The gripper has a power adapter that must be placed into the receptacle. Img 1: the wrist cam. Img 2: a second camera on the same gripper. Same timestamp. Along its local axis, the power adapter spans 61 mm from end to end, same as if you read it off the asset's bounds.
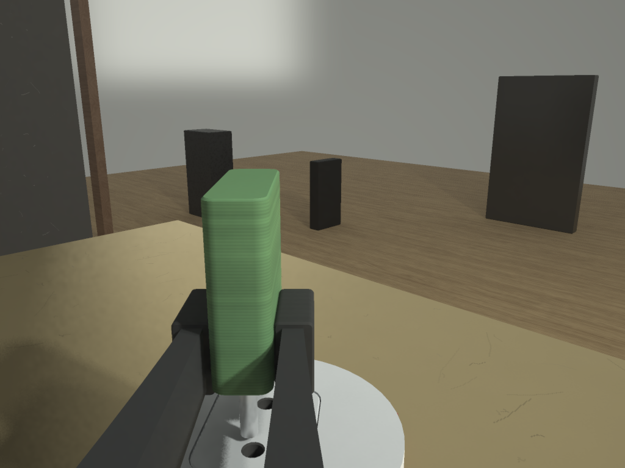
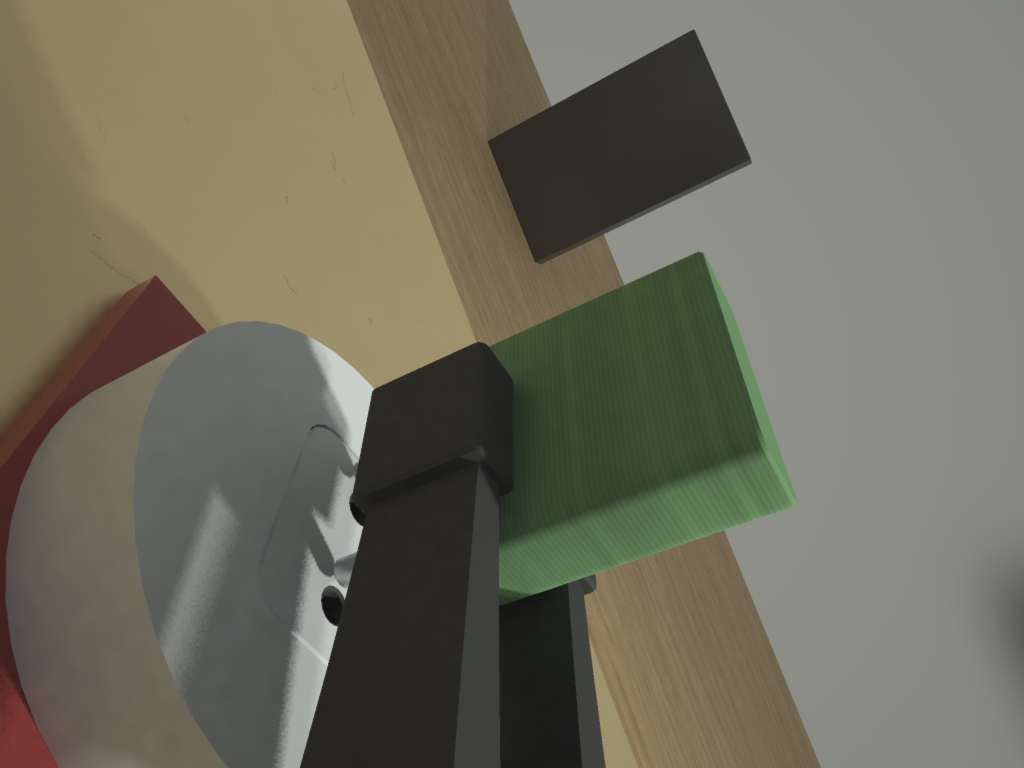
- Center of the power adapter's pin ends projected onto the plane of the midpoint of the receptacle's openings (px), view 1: (253, 415)
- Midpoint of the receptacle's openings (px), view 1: (260, 425)
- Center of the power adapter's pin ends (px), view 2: (350, 522)
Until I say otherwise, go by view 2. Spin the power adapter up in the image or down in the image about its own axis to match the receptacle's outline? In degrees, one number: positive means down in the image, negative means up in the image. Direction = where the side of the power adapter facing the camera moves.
-5.3
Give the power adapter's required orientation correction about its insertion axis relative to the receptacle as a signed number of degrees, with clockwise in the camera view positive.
5.3°
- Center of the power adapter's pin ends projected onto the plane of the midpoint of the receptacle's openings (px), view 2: (343, 525)
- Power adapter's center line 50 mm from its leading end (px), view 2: (661, 398)
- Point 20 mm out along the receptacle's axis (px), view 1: (258, 355)
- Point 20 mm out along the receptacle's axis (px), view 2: (463, 509)
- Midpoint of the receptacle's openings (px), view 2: (348, 554)
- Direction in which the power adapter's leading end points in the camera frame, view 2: [-0.87, 0.38, 0.32]
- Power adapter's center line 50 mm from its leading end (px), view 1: (247, 228)
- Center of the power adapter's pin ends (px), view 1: (253, 411)
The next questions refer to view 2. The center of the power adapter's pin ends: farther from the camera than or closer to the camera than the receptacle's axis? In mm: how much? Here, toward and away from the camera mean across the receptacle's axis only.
Farther, 1 mm
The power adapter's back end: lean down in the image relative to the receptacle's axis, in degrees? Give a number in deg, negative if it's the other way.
0.0
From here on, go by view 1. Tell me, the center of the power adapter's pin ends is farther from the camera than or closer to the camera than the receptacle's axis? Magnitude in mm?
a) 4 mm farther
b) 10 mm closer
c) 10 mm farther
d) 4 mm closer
a
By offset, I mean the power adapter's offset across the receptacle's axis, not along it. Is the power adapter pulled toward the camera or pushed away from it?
pushed
